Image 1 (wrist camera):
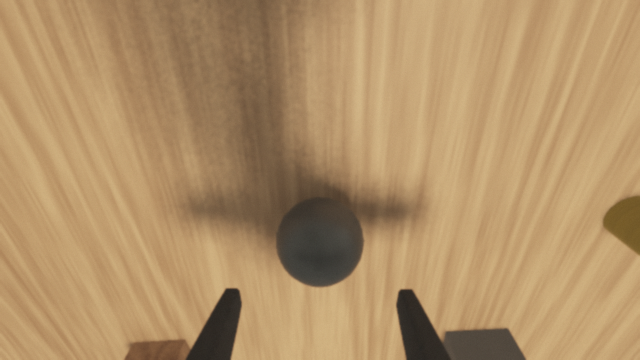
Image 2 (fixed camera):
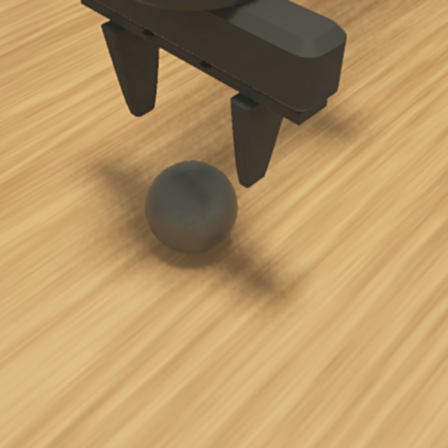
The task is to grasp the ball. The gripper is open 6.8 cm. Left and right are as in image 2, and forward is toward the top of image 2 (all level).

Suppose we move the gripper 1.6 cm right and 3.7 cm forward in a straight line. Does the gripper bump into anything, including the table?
No
